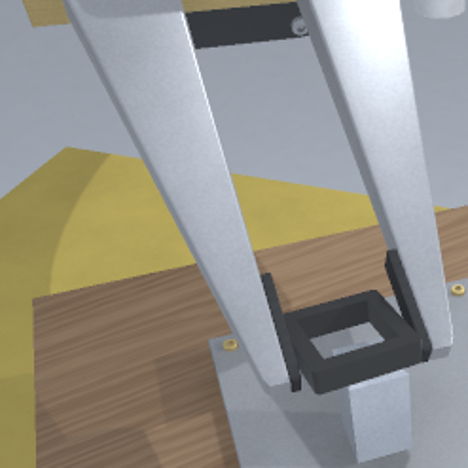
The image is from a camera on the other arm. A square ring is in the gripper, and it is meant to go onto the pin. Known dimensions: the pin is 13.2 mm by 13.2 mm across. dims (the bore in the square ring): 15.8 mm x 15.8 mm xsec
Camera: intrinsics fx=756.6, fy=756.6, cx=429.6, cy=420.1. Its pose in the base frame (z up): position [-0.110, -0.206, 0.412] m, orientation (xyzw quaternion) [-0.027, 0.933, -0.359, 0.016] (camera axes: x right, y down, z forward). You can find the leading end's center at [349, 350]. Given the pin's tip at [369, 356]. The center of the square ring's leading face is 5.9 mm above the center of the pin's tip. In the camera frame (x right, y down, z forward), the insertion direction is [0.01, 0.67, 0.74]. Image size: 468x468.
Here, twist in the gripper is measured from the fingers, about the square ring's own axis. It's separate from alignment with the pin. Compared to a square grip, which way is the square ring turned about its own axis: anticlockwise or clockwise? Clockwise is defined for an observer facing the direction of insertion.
Anticlockwise
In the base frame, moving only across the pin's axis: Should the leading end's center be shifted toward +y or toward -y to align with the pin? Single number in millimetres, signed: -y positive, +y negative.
4.8
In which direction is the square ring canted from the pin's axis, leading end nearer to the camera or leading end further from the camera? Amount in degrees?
Nearer, 8 deg
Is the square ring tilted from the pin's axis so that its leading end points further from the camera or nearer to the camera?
Nearer
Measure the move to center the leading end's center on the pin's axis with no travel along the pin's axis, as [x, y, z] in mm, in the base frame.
[-3.2, -4.8, 0.0]
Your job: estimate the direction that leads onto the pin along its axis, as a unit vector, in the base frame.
[0.00, 0.00, -1.00]
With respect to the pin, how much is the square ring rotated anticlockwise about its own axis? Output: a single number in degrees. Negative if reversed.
7
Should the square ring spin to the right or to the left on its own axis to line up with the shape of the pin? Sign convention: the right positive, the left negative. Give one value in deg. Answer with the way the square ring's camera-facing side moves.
-7
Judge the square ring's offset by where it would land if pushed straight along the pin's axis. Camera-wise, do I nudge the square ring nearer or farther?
farther
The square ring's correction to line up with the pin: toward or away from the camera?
Away
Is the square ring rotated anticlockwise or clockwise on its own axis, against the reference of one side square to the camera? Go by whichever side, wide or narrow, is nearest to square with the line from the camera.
Anticlockwise
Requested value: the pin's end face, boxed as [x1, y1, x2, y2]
[341, 336, 398, 376]
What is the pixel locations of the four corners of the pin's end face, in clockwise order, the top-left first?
[341, 347], [384, 336], [398, 365], [354, 376]
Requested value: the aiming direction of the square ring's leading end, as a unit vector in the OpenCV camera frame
[0.02, 0.77, 0.64]
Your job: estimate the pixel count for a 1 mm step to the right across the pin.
4.7
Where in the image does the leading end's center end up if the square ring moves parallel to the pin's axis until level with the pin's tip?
[351, 371]
